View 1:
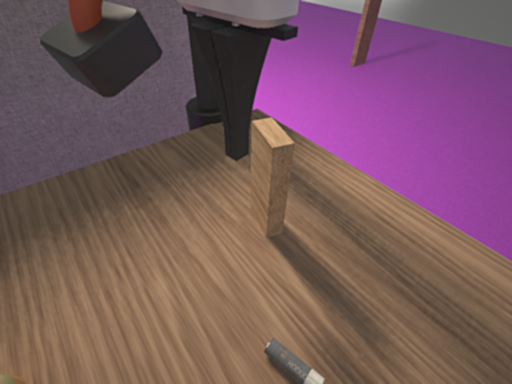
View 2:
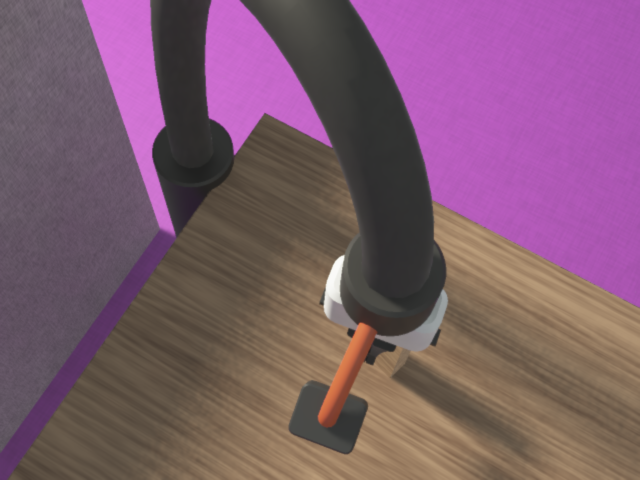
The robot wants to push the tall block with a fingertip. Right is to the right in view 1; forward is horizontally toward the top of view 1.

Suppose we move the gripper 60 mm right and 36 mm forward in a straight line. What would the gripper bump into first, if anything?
The tall block
